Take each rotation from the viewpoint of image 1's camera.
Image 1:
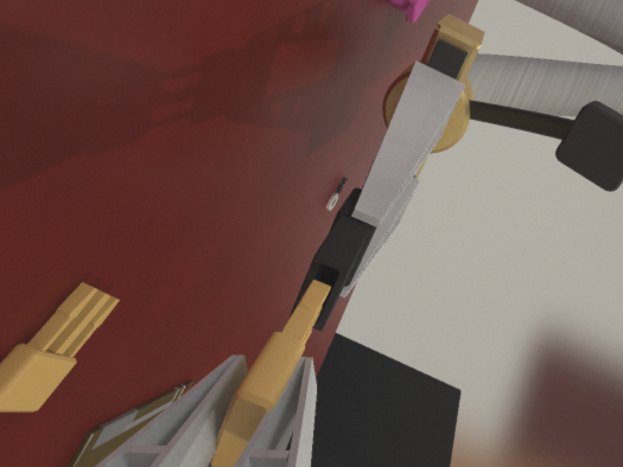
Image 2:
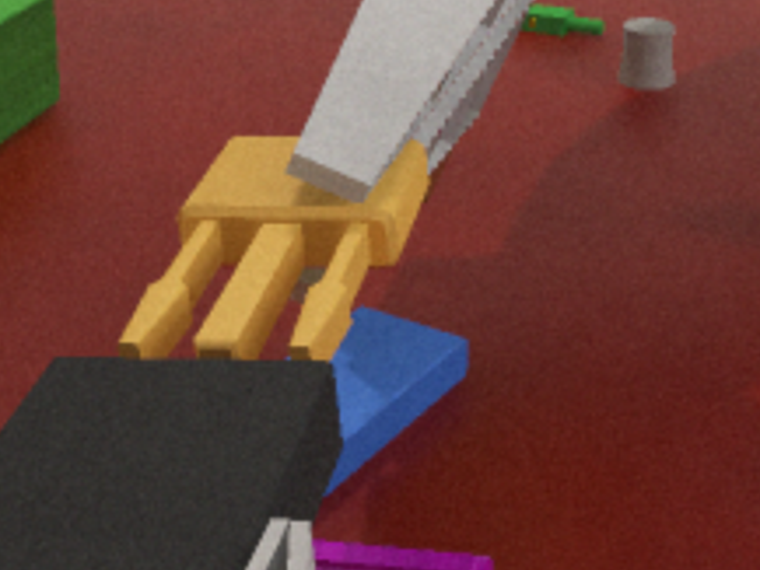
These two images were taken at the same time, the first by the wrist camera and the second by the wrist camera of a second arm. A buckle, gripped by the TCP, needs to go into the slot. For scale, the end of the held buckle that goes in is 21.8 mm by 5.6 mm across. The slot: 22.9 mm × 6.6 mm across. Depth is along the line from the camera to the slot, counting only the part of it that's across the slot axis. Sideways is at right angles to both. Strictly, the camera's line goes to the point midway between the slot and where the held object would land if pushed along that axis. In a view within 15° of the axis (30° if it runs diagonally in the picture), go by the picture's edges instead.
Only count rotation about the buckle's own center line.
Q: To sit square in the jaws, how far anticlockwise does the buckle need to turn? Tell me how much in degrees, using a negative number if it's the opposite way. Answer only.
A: 26
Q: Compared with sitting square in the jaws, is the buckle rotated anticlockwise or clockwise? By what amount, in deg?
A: clockwise, 26°
